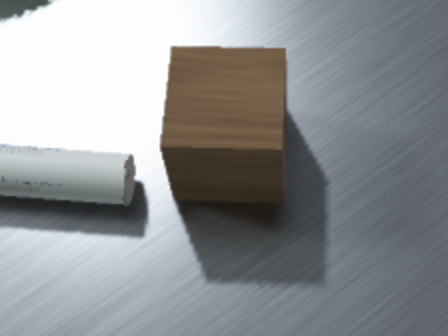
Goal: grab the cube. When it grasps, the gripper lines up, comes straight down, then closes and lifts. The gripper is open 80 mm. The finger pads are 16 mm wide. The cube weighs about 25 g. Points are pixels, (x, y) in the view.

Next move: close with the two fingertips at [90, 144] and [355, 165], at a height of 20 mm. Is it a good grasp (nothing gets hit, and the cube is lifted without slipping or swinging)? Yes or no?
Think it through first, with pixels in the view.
Way in: clear.
The fingers overlap it by 15 mm from their tips.
Width at the pads: 34 mm
Once gripped, the pads press on it head-on.
Weight: about 25 g
Center of mass: [228, 125], 13 mm horizontally from the middle of where it's gripped
The pads can hold that.
Answer: Yes
